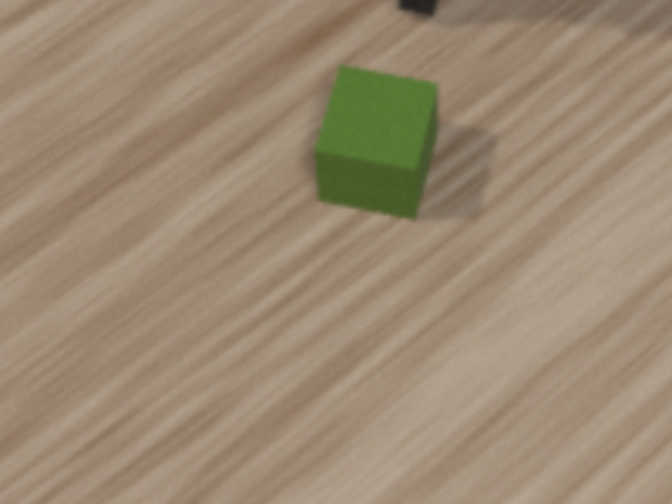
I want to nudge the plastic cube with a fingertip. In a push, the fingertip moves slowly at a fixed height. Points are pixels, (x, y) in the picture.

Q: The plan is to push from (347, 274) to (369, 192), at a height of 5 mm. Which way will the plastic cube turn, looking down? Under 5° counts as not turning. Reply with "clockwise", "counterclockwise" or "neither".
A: neither

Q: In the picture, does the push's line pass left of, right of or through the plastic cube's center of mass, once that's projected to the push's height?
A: Through it

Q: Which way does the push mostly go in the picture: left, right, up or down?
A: up
